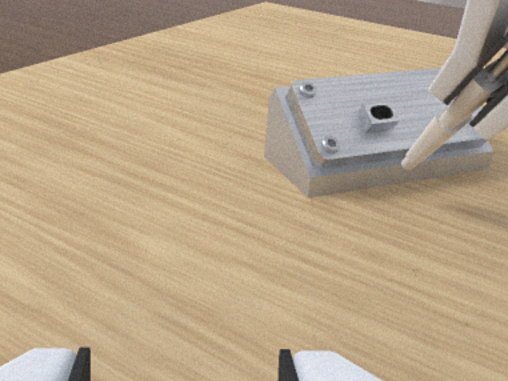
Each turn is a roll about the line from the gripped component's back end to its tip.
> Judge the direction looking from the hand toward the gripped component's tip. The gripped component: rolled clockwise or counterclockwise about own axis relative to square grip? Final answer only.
Clockwise
